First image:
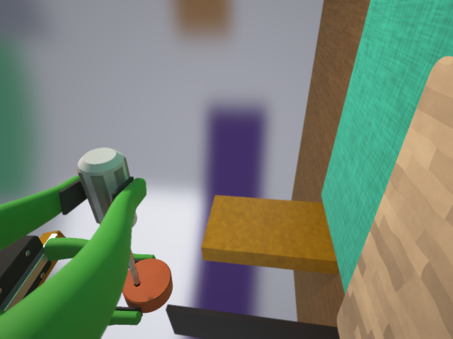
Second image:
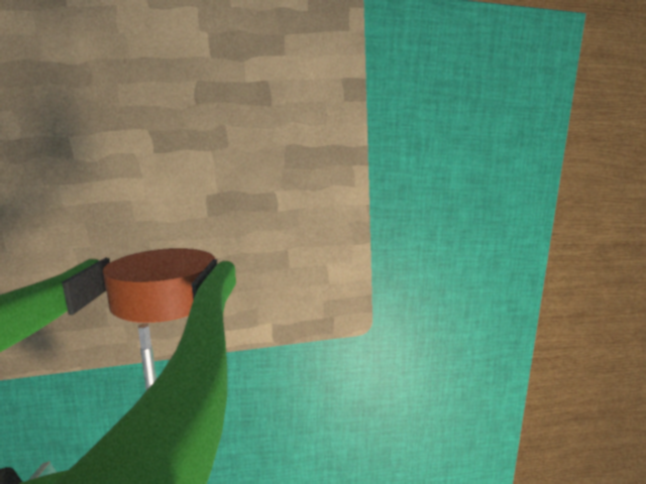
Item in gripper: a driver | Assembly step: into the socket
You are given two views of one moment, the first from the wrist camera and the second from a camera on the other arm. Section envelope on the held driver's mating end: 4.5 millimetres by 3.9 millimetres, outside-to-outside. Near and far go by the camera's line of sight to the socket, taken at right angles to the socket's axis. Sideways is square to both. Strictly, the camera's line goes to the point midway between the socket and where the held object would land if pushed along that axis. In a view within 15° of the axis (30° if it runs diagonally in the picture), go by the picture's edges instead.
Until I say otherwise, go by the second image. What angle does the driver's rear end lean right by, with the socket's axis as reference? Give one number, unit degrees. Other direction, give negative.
0.0

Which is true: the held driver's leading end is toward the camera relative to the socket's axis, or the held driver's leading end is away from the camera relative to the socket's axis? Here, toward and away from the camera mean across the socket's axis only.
Away

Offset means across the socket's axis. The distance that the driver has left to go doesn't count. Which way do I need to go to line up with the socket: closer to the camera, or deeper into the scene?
Closer to the camera.

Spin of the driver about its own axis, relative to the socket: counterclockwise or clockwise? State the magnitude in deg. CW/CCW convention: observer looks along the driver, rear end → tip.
Unclear from this view: somewhere between 8.0° clockwise and 30.0° counterclockwise. A closer look or another angle would help.

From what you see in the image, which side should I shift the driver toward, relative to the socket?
The right

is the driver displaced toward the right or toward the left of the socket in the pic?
toward the left
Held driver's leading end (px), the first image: [137, 282]
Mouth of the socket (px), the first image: [137, 283]
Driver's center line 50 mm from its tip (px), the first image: [125, 241]
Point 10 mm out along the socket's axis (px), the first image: [135, 276]
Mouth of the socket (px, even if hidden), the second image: [148, 306]
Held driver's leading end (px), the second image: [143, 325]
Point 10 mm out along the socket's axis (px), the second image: [151, 329]
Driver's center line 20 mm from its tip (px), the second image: [148, 367]
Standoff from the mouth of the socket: 9.8 mm
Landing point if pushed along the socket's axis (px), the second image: [140, 303]
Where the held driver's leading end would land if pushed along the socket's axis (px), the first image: [139, 288]
